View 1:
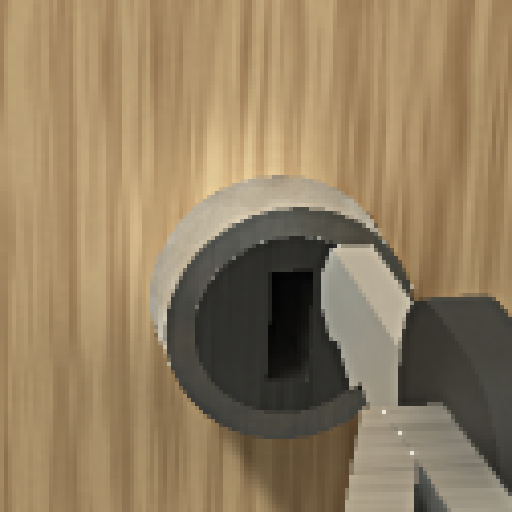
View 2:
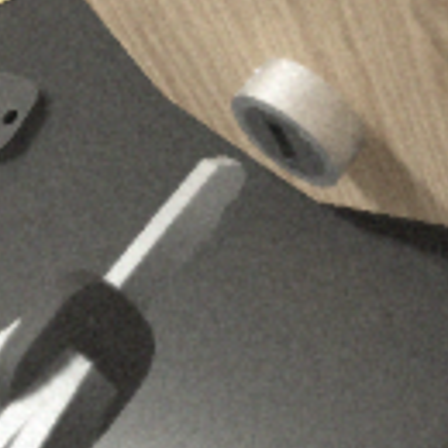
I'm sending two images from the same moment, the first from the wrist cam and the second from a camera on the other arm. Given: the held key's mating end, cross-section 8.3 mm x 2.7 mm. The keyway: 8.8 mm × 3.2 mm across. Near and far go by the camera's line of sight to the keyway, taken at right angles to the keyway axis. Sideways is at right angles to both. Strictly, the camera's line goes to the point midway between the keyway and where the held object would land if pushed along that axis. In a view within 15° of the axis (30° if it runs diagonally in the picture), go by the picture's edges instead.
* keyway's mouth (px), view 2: (283, 142)

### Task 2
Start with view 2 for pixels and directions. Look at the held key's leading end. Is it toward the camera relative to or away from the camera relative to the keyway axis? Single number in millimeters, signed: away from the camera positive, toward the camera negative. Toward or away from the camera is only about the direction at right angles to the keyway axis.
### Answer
-6.0

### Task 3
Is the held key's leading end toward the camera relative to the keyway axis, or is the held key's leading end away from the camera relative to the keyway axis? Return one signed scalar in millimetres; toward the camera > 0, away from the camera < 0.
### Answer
6.0
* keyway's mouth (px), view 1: (289, 325)

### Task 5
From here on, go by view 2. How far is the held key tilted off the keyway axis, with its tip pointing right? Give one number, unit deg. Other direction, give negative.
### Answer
1

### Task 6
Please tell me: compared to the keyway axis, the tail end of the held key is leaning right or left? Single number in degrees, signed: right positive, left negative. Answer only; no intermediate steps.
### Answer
-1
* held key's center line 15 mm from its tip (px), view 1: (394, 371)
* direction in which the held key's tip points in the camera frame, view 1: [-0.02, -0.35, 0.94]
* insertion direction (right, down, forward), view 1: [-0.03, -0.37, 0.93]
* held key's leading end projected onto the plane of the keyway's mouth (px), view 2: (276, 116)
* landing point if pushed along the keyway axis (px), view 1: (313, 242)
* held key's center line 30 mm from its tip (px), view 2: (92, 343)
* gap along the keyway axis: 8.9 mm
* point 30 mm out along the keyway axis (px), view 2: (152, 311)
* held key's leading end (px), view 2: (236, 165)
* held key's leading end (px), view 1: (341, 288)
